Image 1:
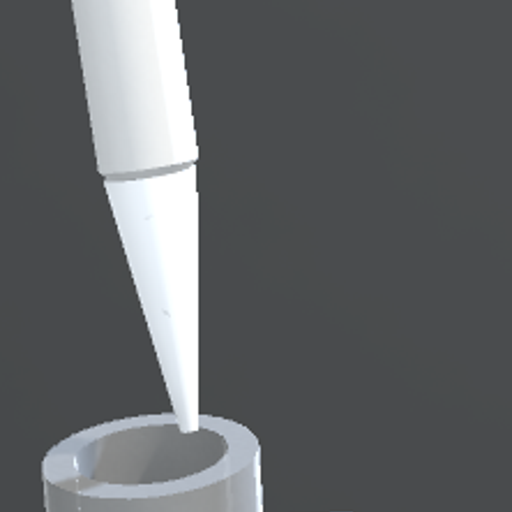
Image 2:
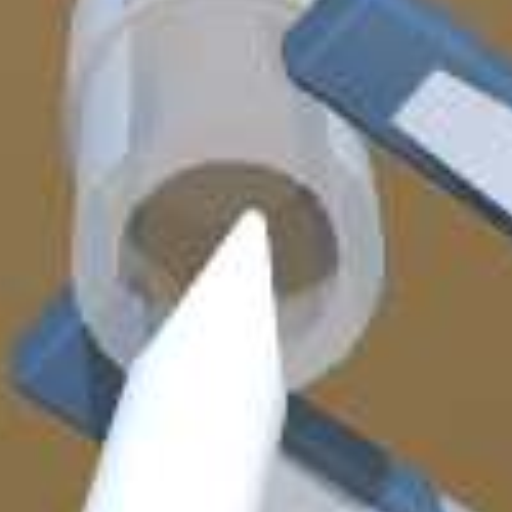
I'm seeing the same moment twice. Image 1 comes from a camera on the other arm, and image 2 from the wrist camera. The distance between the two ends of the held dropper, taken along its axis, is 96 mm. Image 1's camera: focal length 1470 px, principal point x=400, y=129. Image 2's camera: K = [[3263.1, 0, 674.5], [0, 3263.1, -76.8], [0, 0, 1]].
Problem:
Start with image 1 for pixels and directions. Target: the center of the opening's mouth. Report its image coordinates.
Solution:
x=151, y=453

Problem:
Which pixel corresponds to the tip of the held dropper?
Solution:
x=189, y=429

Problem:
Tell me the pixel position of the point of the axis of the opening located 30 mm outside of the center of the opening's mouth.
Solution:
x=132, y=183

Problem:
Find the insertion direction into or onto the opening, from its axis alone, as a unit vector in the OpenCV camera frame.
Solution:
[0.04, 0.98, 0.18]

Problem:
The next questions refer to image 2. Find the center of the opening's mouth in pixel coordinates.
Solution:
x=229, y=263

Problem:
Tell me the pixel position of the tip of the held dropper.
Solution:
x=252, y=224

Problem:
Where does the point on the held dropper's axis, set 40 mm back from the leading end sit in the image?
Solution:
x=184, y=476

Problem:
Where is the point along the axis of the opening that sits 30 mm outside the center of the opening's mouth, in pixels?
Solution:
x=237, y=438

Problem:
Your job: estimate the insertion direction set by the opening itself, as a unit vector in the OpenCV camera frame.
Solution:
[-0.15, -0.29, 0.95]

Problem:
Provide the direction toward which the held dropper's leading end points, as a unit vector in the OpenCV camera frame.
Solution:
[-0.02, -0.31, 0.95]

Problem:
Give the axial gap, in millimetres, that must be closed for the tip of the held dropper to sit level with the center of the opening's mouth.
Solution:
2.0 mm

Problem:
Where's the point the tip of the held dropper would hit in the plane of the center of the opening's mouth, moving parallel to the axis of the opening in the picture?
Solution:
x=252, y=214

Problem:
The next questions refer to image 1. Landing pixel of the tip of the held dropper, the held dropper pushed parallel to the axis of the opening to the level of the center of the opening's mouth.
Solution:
x=190, y=447

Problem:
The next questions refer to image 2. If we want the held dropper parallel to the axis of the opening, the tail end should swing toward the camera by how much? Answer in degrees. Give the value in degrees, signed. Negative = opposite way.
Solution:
1

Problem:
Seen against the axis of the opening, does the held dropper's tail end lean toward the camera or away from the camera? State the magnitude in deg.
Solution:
away, 1°

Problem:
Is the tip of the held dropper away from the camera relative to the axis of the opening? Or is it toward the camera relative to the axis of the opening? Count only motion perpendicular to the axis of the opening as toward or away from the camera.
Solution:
toward

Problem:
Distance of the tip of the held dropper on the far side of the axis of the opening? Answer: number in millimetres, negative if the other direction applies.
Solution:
-3.8

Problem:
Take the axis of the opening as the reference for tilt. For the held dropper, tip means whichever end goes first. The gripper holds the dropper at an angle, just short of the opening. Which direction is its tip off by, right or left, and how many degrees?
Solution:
Right, 8 degrees

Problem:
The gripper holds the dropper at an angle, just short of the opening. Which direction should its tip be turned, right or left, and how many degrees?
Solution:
Left, 8 degrees
